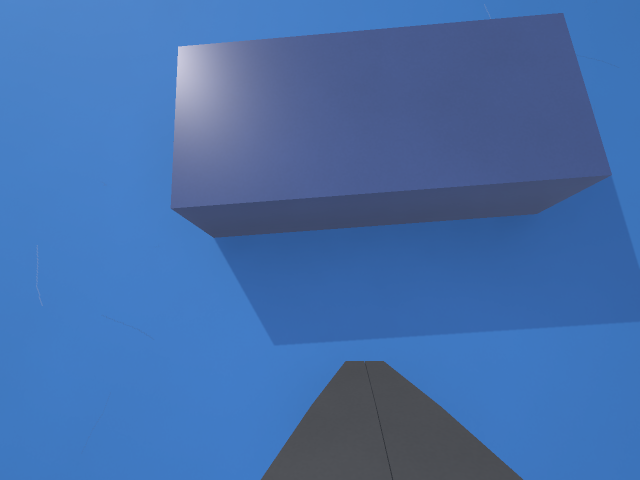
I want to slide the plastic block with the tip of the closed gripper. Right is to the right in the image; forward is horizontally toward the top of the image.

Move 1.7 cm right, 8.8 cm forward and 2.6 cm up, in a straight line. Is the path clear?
No.
